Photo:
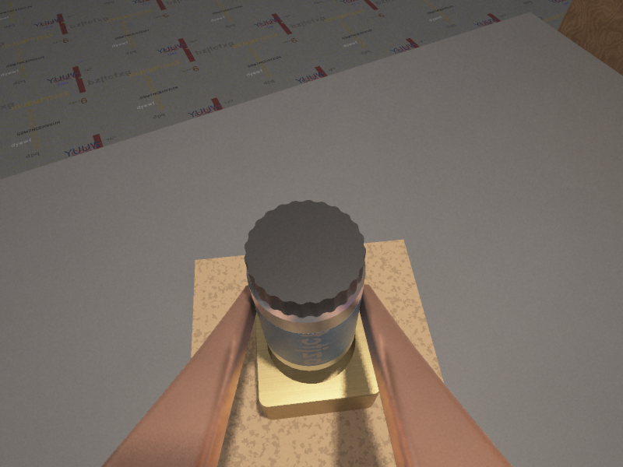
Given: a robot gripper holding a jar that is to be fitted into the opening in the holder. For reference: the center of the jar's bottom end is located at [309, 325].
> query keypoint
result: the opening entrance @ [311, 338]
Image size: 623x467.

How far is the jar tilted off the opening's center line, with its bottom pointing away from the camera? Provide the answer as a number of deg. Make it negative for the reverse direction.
0
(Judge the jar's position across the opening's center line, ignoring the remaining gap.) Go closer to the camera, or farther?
Closer.
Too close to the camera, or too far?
Too far.
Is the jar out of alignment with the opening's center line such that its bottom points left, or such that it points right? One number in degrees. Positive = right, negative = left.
1
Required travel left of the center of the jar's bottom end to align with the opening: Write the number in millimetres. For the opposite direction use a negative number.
-0.8
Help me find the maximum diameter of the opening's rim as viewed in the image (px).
88 px
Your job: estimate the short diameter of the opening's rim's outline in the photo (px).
85 px
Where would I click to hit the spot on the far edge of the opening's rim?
[310, 298]
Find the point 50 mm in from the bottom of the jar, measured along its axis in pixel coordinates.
[306, 282]
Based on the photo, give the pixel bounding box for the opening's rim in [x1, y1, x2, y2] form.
[267, 298, 355, 383]
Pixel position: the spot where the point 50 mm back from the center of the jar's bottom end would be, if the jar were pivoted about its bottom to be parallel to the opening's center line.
[309, 282]
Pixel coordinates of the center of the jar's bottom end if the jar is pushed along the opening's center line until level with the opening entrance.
[309, 336]
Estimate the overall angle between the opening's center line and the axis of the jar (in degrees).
1 degree
